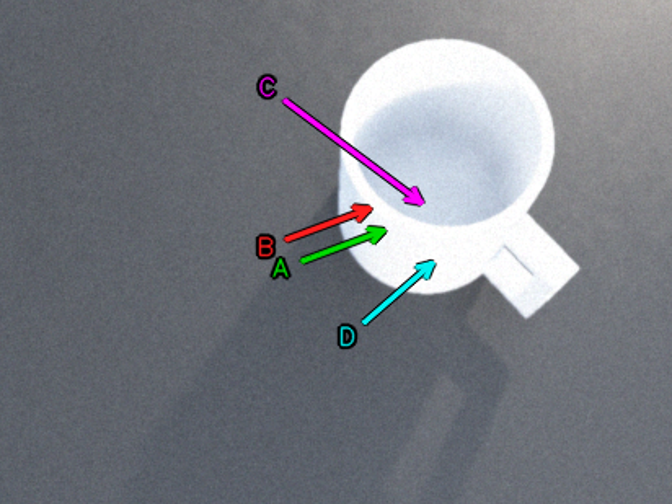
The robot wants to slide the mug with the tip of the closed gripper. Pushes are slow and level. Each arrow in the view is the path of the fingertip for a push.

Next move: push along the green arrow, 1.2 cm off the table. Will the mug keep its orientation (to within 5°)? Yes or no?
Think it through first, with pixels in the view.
The push goes from [302, 260] to [383, 230].
In the view, it goes mostly right.
The center of mass is at [443, 192]. Projected to the push's height, it's at [436, 211].
The push's line passes through the center of mass.
Pushing right, through the center of mass, slides it with almost no turn.
Answer: Yes
